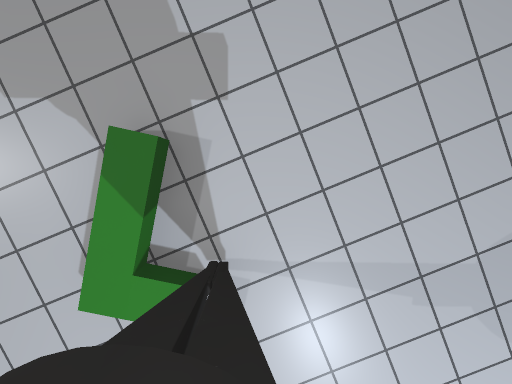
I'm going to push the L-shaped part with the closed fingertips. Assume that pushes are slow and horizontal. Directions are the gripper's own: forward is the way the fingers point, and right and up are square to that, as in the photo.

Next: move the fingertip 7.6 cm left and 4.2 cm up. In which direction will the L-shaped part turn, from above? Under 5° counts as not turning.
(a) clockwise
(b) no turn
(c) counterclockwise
c

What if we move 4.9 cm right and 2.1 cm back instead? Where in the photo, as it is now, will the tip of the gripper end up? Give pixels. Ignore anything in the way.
[302, 281]

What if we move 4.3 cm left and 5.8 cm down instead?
[153, 352]

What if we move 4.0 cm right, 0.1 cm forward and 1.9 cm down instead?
[280, 294]

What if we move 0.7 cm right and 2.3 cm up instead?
[229, 230]

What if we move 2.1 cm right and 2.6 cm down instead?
[251, 306]
